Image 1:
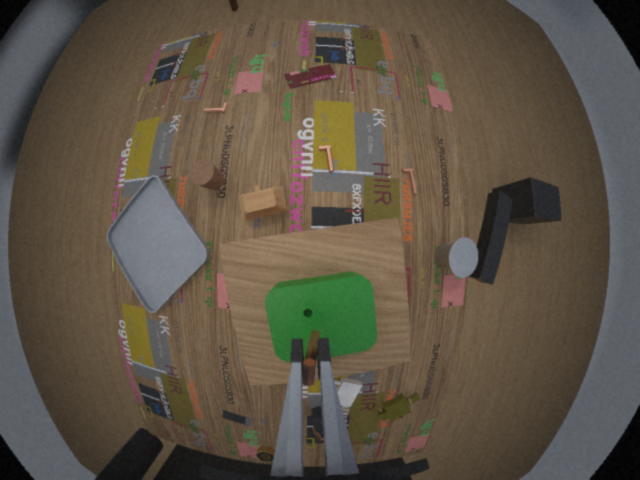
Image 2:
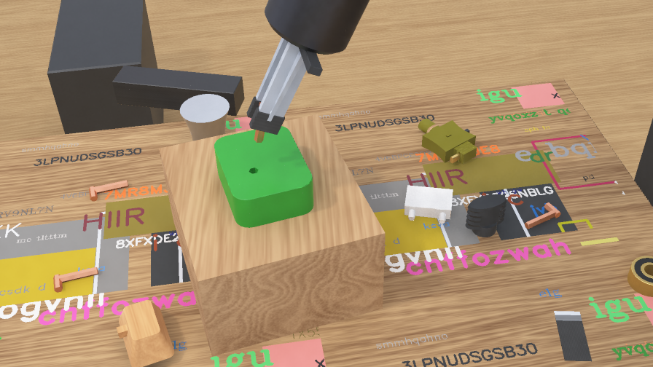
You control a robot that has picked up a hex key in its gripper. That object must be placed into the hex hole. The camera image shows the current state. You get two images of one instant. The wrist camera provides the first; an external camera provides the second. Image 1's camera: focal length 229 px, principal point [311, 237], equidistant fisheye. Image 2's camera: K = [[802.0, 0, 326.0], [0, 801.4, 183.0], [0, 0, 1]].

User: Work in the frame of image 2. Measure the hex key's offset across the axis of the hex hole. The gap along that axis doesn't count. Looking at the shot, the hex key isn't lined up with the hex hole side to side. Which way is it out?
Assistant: Right
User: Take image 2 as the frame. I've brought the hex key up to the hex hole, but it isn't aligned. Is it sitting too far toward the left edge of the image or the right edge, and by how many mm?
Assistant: The right edge, 6 mm
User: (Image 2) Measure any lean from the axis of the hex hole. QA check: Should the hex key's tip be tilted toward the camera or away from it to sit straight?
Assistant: The tip should be tilted 7° toward the camera.
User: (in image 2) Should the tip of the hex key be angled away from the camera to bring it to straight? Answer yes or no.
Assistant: no
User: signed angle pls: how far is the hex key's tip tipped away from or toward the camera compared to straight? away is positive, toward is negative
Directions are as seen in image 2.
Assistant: +7°
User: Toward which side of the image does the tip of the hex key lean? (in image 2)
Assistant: Left
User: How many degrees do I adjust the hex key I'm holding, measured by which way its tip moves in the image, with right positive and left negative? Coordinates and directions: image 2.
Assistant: 11°
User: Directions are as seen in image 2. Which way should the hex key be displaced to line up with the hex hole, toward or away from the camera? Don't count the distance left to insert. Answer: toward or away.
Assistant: toward
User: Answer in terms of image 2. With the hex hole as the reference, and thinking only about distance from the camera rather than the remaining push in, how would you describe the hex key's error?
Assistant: Further from the camera than the target
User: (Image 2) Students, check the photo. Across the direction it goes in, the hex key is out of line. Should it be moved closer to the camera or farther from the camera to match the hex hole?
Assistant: Closer
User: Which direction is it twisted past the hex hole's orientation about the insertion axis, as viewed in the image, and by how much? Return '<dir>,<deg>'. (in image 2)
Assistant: clockwise,11
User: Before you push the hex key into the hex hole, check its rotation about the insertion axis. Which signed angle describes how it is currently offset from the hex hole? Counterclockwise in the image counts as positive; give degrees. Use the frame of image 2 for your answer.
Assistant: -11°
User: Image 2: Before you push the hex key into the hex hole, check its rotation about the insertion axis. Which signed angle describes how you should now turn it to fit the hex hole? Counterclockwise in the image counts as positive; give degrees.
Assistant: +11°
